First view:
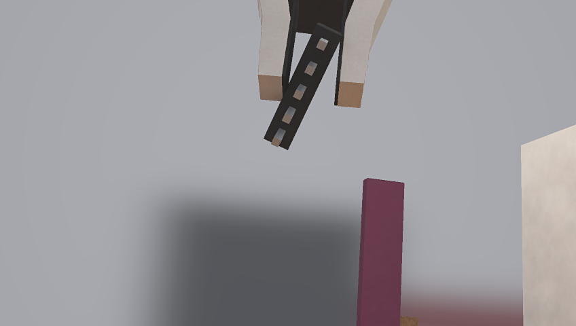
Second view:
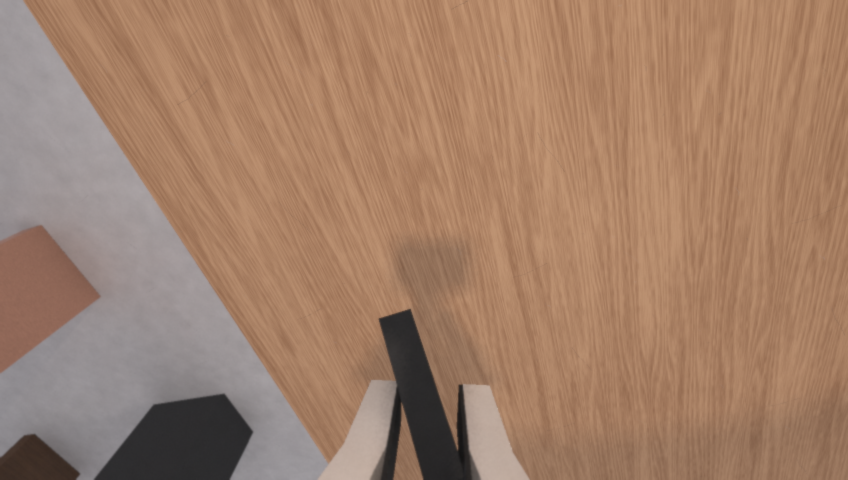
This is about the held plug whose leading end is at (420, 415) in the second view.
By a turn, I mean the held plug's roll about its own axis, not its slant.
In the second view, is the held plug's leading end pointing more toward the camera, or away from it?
Away

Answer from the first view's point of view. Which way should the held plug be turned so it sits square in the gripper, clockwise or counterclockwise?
Counterclockwise

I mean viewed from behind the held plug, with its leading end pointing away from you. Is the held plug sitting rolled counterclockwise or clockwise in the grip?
Counterclockwise

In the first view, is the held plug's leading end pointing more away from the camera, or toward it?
Toward
